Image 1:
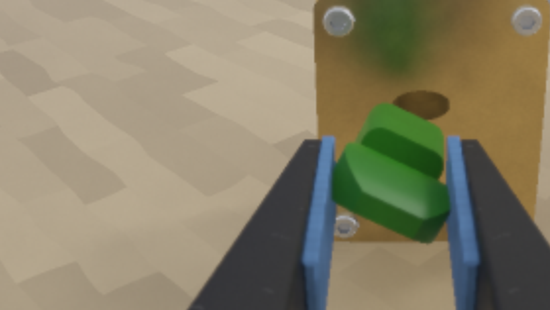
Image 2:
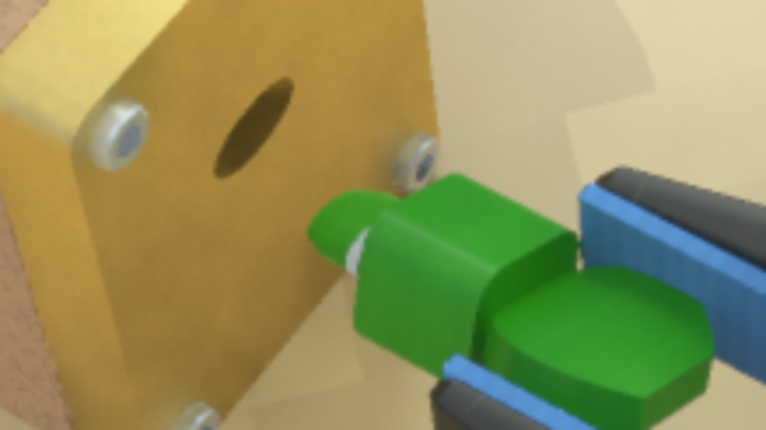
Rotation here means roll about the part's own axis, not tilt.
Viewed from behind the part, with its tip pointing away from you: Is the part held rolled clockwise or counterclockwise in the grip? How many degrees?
Clockwise, 26°

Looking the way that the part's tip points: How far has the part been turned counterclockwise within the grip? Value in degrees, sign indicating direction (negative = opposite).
-26

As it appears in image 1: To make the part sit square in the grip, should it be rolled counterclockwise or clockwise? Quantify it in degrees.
Counterclockwise, 26°

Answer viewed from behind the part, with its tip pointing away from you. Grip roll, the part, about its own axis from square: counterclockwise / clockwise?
Clockwise
